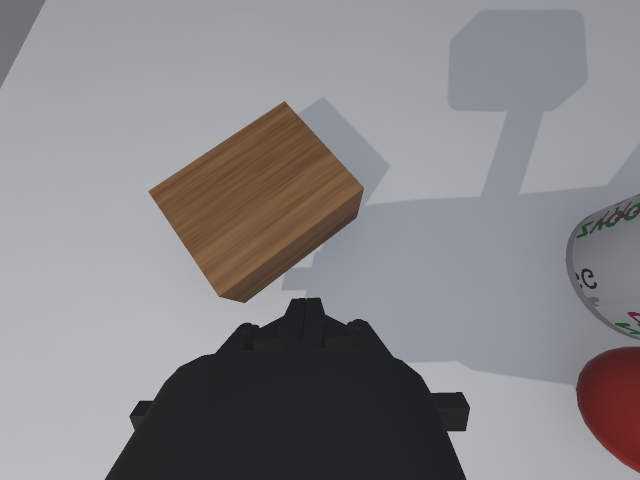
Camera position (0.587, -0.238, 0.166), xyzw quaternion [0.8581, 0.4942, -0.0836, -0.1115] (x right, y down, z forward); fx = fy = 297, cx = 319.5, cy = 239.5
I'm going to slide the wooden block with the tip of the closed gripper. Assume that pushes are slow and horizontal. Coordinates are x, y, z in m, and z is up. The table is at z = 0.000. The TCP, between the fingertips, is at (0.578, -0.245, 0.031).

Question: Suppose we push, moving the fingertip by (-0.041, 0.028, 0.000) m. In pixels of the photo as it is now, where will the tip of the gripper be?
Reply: (316, 210)

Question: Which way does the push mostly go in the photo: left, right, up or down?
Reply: up

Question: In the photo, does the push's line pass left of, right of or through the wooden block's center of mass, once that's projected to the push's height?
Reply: Right of it

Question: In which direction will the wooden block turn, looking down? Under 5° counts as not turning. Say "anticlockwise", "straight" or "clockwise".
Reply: anticlockwise
